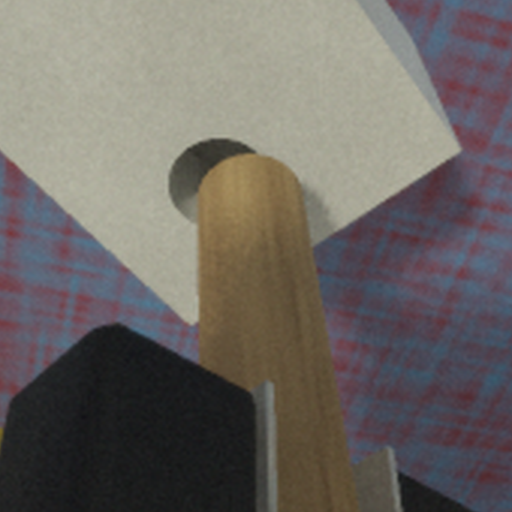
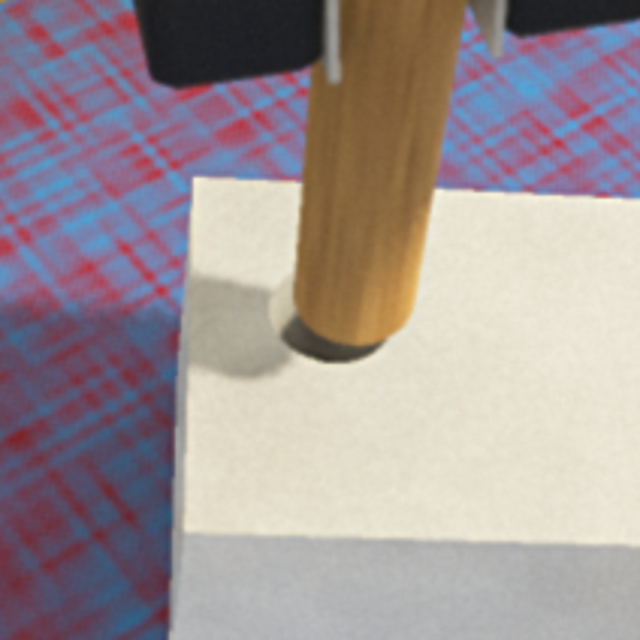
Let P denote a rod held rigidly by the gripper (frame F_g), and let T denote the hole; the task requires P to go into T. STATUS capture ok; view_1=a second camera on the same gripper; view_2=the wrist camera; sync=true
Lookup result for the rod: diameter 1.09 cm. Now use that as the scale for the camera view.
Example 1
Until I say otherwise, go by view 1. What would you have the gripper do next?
Tilt the rod's tail end 2° to the near side, pivoting on its tip. Move the rod 3.2 mm left and 3.5 mm to the far side. Then slide it straight in.
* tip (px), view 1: (250, 200)
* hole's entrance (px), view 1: (220, 185)
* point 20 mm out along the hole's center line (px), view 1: (219, 291)
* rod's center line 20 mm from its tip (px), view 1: (262, 329)
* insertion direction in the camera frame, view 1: [-0.03, -0.62, 0.78]
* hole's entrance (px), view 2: (332, 312)
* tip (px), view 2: (354, 294)
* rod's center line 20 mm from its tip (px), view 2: (373, 144)
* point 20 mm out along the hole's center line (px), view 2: (359, 174)
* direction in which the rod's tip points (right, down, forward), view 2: [-0.07, 0.63, 0.78]
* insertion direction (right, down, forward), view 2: [-0.12, 0.62, 0.77]
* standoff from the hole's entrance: 9.1 mm
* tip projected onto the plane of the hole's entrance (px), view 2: (341, 353)
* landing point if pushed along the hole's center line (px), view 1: (248, 158)
